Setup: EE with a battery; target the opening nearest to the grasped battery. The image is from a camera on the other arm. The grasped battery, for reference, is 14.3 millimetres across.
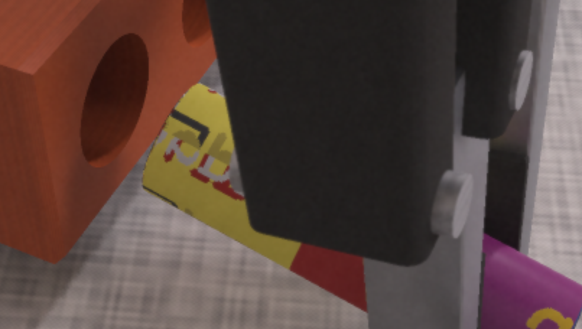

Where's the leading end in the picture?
[170, 136]
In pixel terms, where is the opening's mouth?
[116, 101]
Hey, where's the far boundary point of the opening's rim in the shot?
[141, 110]
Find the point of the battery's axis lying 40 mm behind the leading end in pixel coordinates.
[472, 299]
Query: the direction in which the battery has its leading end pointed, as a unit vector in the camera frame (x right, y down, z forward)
[-0.86, -0.49, 0.14]
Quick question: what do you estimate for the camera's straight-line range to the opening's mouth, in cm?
13.2 cm
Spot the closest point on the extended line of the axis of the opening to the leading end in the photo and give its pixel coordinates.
[179, 122]
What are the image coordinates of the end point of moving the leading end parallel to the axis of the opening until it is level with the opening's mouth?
[106, 114]
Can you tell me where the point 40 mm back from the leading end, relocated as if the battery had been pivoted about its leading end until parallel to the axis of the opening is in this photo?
[500, 246]
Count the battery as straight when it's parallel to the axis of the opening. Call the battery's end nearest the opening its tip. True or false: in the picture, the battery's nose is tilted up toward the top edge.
True
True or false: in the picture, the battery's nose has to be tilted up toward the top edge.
False
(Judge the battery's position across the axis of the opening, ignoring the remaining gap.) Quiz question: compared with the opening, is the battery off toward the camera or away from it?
Toward it
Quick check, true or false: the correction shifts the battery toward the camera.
False
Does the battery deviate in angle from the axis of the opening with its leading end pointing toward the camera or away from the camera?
Toward
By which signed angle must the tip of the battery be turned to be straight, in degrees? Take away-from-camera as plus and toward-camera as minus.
+9.3°
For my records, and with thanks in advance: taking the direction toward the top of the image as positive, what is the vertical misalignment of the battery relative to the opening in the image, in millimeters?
-2 mm
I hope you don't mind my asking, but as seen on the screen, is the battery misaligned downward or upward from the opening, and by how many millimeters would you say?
Downward, 2 mm
